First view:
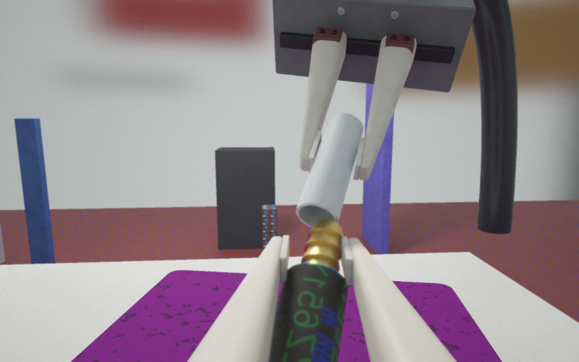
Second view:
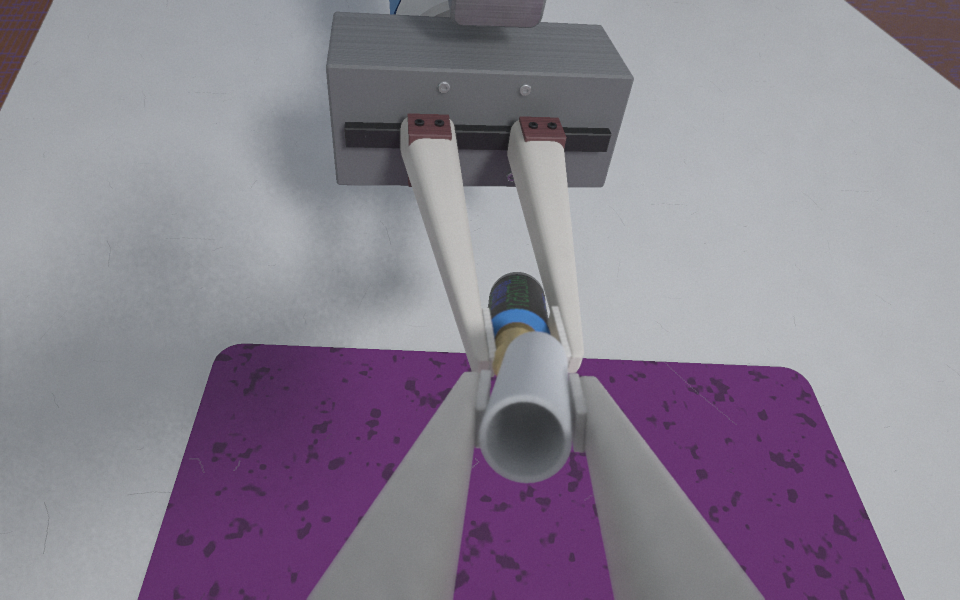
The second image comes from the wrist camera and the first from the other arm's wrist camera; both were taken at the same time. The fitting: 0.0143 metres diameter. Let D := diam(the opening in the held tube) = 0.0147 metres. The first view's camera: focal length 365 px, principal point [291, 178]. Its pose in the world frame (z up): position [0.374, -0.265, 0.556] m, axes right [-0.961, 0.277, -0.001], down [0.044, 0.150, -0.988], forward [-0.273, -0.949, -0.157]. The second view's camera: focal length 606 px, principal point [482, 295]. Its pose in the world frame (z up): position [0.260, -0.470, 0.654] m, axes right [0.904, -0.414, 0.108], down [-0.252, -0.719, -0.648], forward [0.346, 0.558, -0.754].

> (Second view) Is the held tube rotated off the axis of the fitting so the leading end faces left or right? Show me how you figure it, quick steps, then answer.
Leading end at [535, 361]
50 mm back along its center line: [526, 429]
If it were straight, that would be at [542, 452]
The difference has a component of 15.7 px left
At about 5.16 px/mm, that's 15.7 / 5.16 = 3.0 mm
Its back end leans asin(3.0 / 50) = 3° that way, so its leading end points right
=> right

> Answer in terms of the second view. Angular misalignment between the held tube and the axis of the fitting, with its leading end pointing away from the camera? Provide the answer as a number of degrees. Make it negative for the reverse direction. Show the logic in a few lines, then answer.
If it were straight, the held tube would be seen about 21° from end-on
It's seen about 15° from end-on
Its back end leans 21 - 15 = 6° closer to the camera, so its leading end points farther from the camera
=> 6

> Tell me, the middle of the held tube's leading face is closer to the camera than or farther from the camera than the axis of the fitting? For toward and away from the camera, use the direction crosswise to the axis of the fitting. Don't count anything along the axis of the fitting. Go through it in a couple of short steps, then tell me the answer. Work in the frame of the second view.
The second view: leading end at [535, 361], fitting at [516, 370]
The first view: leading end at [316, 217], fitting at [328, 228]
Let g be the gap along the axis, d the offset away from the second view's camera, and s the offset to the right in the second view
s ≈ 5.3 mm
In the second view it looks -2.4 mm out along the axis: 0.36 g + 0.93 d - 0.04 s = -2.4
In the first view it looks 3.2 mm out along the axis: 0.79 g - 0.61 d = 3.2
Solving: g = 1.7 mm, d = -3.0 mm
=> closer

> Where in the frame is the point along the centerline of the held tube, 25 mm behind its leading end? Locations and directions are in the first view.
[331, 171]

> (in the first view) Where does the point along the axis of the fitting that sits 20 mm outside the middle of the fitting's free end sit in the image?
[335, 192]

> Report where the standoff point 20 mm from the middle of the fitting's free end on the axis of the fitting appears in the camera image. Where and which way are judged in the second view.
[516, 400]

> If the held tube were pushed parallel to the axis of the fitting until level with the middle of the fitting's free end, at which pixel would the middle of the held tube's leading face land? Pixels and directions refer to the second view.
[535, 359]

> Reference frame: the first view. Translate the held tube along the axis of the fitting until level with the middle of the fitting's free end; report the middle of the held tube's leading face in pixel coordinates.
[315, 220]
